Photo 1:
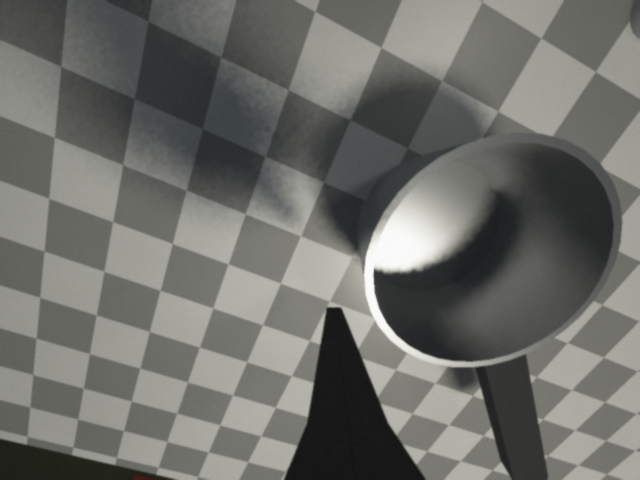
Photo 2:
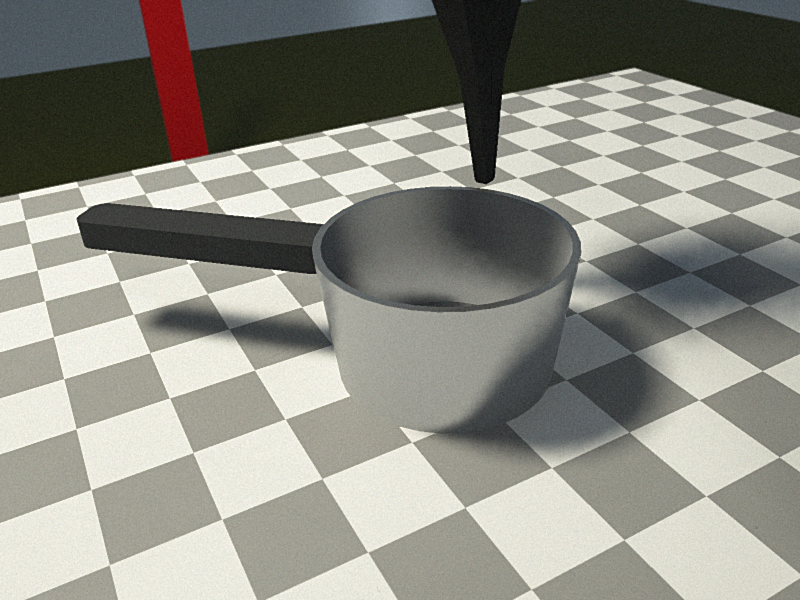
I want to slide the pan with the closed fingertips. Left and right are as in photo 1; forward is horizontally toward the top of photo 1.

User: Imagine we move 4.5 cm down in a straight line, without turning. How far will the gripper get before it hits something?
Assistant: All the way
